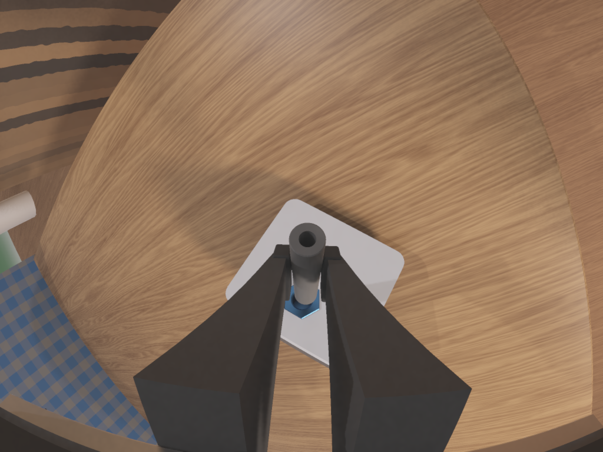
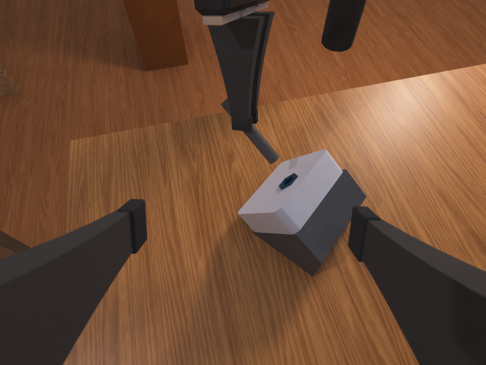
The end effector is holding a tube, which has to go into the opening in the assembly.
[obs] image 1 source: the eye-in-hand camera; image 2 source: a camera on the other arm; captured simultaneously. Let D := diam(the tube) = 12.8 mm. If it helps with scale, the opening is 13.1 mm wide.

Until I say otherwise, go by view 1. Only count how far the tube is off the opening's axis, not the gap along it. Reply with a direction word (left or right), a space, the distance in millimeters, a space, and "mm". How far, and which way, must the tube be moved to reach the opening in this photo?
left 2 mm
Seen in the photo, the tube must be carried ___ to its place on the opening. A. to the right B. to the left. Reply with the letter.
B
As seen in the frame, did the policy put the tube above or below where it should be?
Below
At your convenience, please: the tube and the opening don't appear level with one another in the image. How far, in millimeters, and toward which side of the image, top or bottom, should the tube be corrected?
Toward the top, 3 mm
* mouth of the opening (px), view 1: (302, 299)
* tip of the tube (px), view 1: (305, 293)
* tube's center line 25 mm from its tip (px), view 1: (306, 282)
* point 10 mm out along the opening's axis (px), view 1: (302, 295)
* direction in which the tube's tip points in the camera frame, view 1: [0.00, 0.43, 0.90]
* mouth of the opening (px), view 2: (287, 180)
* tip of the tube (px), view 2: (274, 160)
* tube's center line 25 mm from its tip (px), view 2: (259, 142)
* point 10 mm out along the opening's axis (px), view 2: (282, 174)
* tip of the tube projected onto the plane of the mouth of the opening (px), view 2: (289, 178)
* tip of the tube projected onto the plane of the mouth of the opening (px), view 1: (305, 303)
